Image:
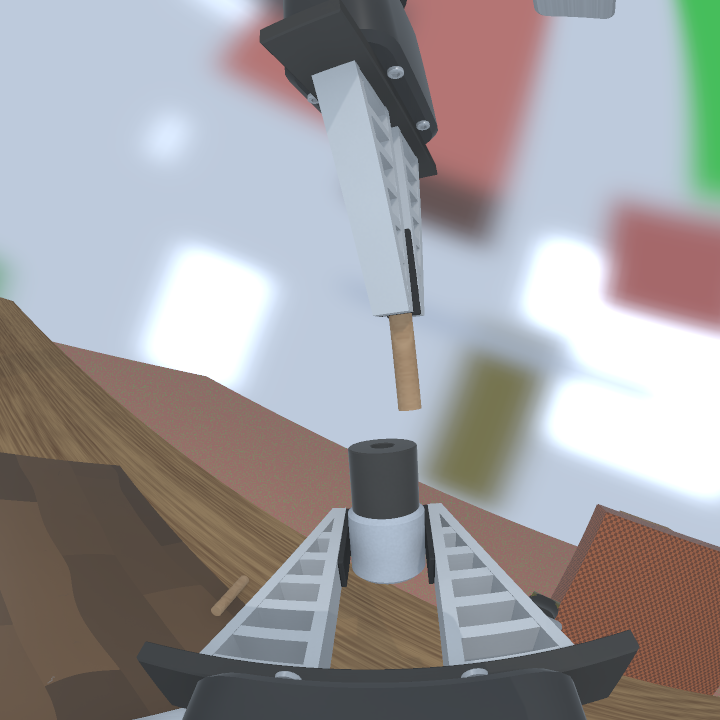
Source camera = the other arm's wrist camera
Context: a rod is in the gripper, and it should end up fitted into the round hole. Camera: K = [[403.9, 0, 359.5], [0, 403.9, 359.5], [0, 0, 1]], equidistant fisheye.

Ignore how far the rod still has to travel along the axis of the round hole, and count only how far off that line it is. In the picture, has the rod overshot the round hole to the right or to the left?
It has overshot to the right.
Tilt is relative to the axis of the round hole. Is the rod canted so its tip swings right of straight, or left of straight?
Right
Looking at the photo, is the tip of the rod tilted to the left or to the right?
To the right.
